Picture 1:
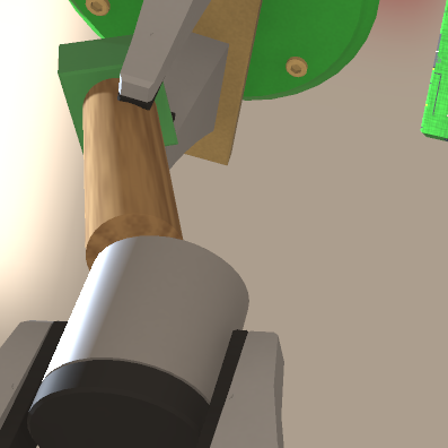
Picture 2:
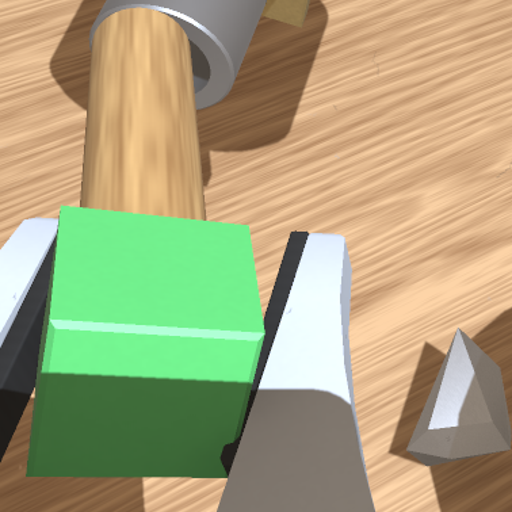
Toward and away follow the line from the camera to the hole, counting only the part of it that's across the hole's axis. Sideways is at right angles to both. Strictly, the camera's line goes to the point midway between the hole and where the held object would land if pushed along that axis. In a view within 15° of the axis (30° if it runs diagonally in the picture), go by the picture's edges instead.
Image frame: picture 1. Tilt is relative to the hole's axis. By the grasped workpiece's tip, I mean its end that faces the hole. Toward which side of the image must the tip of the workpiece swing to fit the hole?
Left
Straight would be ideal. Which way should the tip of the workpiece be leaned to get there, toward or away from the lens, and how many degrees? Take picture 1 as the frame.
Away from the lens, 24°
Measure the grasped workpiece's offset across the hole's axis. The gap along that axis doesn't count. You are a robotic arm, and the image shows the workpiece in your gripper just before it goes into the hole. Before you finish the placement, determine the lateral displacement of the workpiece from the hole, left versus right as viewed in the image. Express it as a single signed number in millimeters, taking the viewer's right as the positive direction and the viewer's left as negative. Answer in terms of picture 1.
-5.6 mm
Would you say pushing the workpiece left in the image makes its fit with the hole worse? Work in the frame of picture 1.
Yes
